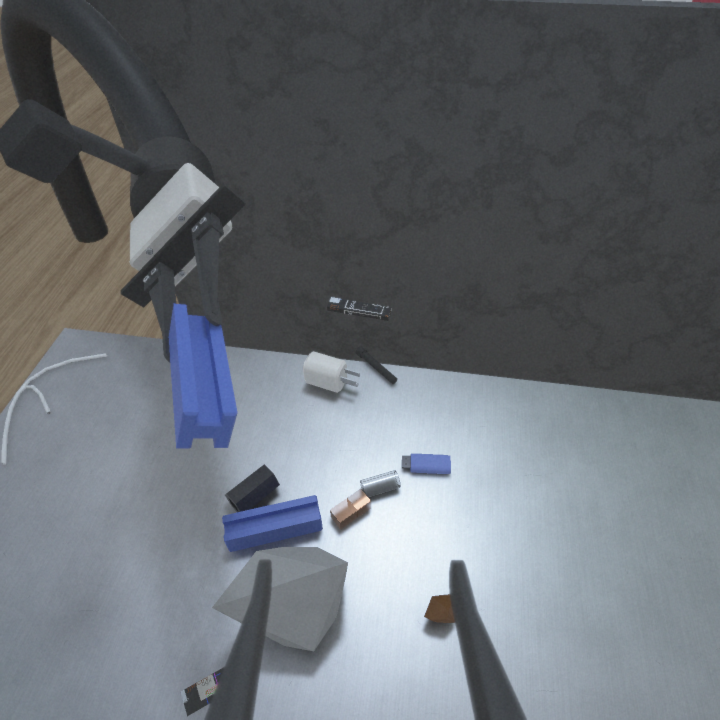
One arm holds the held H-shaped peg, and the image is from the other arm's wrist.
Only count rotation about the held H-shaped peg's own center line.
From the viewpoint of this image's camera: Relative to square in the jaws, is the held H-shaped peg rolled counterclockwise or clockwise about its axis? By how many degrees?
counterclockwise, 31°
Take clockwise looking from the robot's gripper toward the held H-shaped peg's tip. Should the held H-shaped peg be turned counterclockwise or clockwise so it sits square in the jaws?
counterclockwise
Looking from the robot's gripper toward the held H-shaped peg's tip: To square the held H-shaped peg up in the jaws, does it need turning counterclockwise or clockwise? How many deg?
counterclockwise, 31°
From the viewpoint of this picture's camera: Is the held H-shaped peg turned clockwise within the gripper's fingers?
no
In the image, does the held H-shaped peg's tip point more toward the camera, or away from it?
toward
